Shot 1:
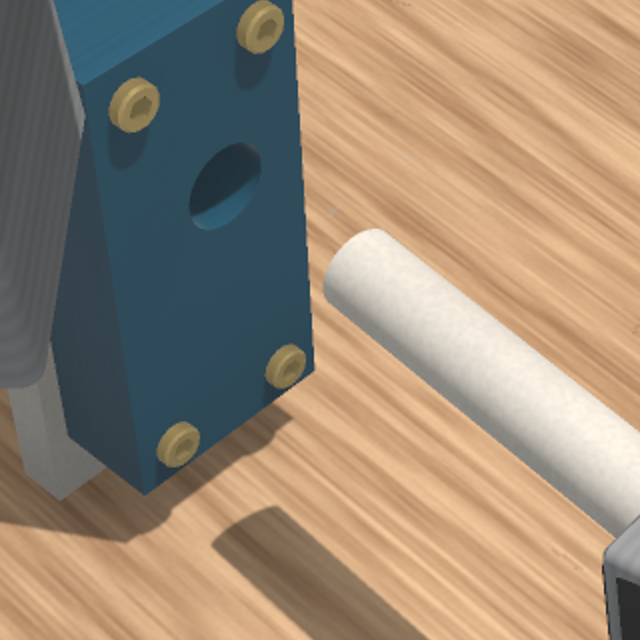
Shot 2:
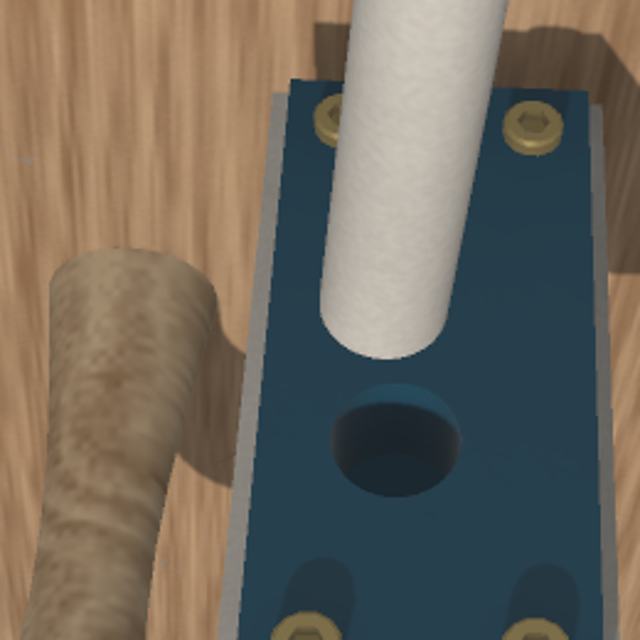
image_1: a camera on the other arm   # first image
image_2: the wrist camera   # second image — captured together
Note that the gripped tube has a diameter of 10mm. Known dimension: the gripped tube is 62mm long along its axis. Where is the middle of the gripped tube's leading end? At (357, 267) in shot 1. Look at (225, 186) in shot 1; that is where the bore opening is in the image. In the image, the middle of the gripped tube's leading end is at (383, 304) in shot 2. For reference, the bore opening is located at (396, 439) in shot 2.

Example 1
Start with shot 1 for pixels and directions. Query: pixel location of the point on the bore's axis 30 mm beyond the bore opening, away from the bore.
(417, 318)
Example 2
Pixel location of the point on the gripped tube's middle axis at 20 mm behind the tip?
(481, 367)
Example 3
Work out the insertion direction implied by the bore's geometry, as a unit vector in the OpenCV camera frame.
[-0.75, -0.52, 0.39]
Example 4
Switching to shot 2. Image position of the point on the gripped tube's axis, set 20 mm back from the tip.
(408, 144)
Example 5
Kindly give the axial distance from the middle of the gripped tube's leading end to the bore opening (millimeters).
19.7
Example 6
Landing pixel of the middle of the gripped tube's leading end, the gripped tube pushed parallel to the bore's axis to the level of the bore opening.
(381, 435)
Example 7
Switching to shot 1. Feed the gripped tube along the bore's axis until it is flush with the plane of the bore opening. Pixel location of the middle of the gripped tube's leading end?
(234, 183)
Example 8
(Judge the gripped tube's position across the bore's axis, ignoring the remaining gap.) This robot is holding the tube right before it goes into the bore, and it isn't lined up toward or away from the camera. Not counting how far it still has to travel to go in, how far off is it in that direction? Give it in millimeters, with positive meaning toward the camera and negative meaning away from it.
-1.0 mm
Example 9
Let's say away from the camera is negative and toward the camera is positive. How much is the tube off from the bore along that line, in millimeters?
-1.0 mm
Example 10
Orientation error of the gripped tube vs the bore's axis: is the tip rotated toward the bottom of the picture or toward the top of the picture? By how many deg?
4 deg up
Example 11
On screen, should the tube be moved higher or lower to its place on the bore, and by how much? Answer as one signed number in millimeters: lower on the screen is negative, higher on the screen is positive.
-0.8 mm
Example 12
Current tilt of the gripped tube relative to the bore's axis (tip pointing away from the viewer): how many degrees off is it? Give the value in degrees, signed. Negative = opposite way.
+2
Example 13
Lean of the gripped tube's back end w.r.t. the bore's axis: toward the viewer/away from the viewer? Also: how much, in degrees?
2 deg toward
